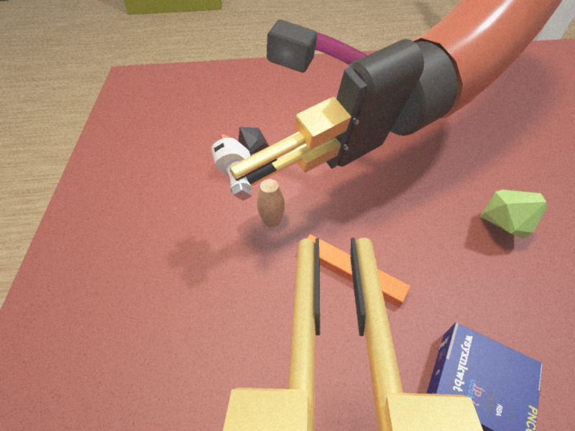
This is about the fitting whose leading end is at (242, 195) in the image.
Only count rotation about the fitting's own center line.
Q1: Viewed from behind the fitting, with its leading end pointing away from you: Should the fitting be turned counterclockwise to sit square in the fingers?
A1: yes

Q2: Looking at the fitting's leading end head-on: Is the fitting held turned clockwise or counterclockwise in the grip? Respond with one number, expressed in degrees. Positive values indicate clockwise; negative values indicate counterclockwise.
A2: -29

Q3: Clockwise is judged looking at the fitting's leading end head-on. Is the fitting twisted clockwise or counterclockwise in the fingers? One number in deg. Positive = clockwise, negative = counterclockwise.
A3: -29

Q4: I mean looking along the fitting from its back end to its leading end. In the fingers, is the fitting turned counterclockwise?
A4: no
